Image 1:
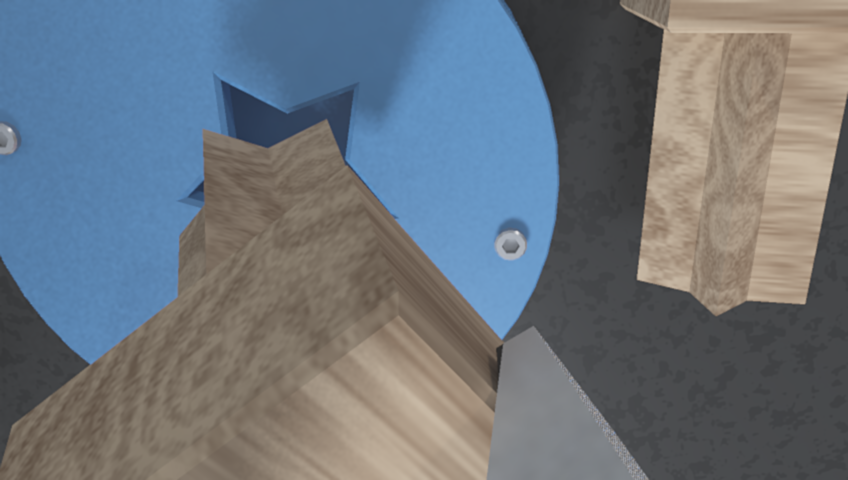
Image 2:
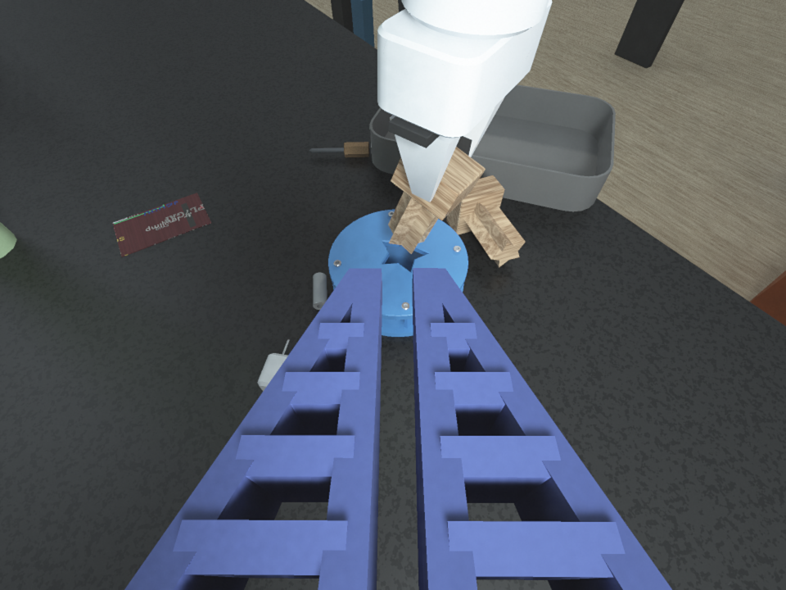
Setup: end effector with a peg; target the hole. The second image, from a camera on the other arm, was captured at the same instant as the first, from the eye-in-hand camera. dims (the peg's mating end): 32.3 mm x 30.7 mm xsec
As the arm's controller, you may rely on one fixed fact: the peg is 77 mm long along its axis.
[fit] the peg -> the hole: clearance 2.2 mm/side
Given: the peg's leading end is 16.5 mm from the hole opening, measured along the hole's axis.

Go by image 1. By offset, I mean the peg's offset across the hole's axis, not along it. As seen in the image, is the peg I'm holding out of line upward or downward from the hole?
upward

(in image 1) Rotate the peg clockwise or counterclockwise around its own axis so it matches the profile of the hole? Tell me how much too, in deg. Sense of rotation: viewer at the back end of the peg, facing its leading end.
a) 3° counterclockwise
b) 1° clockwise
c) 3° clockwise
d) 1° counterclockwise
c

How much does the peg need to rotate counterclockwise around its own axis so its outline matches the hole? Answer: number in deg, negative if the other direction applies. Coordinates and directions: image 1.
-3

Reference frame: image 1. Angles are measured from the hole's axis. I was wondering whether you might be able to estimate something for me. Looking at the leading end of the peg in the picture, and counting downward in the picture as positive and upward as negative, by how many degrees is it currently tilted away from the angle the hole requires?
-8°

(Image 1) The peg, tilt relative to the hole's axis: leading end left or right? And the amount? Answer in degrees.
18° left

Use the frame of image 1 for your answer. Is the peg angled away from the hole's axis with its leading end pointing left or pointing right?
Left
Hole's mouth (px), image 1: (286, 174)
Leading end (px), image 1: (272, 198)
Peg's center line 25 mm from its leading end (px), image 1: (287, 275)
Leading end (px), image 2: (404, 237)
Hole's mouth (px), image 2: (403, 252)
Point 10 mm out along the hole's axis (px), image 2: (403, 244)
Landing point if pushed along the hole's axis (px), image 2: (404, 251)
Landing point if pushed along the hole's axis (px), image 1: (293, 171)

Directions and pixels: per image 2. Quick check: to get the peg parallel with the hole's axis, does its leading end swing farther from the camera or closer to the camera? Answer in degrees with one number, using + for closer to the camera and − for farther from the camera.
1
